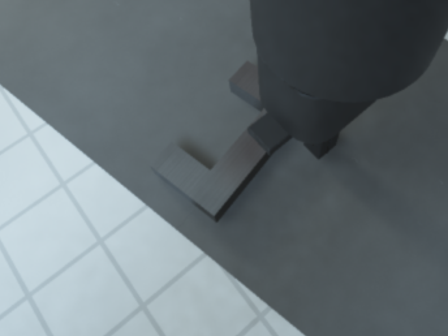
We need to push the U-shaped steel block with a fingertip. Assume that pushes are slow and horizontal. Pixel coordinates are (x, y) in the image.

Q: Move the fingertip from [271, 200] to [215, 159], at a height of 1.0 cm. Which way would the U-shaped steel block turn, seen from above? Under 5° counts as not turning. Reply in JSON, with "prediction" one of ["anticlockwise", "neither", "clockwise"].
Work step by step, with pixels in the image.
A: In the image, it goes mostly left.
The center of mass is at [239, 141].
The push's line passes below the center of mass.
Pushing left, below the center of mass, turns it clockwise.
Answer: {"prediction": "clockwise"}
